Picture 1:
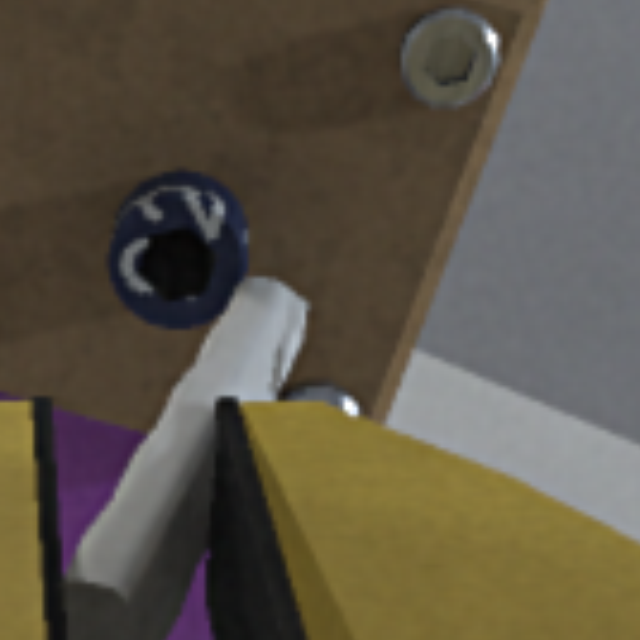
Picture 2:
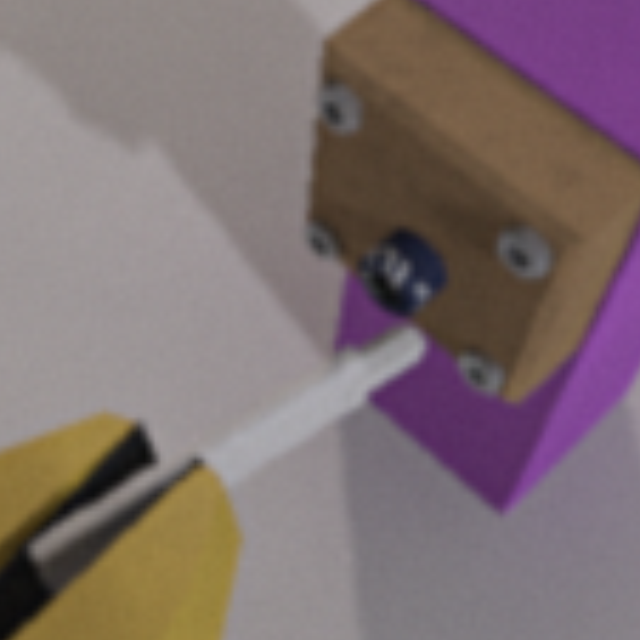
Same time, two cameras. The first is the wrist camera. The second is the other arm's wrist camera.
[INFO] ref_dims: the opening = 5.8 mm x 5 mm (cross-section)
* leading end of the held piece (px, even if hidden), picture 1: (276, 310)
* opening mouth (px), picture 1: (177, 264)
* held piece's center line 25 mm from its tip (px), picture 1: (210, 435)
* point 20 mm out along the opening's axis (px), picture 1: (167, 365)
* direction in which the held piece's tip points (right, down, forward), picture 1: [0.26, -0.42, 0.87]
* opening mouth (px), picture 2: (384, 289)
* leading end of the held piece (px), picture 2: (416, 336)
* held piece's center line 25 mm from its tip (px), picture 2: (252, 439)
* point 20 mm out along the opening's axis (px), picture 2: (272, 386)
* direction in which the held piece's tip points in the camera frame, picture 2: [0.83, -0.51, 0.21]
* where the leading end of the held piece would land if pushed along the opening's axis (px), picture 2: (426, 327)
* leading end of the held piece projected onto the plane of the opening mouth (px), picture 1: (275, 301)

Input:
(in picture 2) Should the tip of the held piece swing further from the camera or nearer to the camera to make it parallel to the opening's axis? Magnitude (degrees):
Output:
4° further

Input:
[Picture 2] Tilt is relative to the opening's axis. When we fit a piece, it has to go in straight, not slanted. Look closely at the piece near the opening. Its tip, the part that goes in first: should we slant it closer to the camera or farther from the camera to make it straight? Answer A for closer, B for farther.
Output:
B

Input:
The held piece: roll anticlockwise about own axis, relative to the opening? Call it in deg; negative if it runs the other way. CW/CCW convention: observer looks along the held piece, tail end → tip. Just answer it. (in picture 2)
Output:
10

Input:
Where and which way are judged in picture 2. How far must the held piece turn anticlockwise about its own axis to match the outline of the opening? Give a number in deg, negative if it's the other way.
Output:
-10

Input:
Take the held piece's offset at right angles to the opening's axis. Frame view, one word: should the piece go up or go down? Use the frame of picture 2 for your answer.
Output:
up

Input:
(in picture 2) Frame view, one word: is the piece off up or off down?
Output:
down

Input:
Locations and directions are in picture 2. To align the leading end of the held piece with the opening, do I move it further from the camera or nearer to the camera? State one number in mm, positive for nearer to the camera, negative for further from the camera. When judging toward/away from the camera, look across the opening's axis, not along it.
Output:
-1.7

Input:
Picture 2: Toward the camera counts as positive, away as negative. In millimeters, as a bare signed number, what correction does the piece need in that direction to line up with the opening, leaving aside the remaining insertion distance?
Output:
-1.7

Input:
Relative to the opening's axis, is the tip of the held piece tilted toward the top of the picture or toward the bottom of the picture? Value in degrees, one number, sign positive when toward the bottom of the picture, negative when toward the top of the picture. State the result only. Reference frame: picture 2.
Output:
9

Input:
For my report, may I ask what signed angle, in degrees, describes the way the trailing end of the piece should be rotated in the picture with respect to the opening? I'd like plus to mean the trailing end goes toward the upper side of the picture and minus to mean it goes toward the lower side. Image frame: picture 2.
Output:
-9°

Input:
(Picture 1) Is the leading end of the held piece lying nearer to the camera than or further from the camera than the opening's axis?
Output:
further

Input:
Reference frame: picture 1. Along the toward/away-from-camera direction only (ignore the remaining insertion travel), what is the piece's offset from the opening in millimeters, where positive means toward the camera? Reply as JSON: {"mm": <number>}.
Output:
{"mm": -2.6}
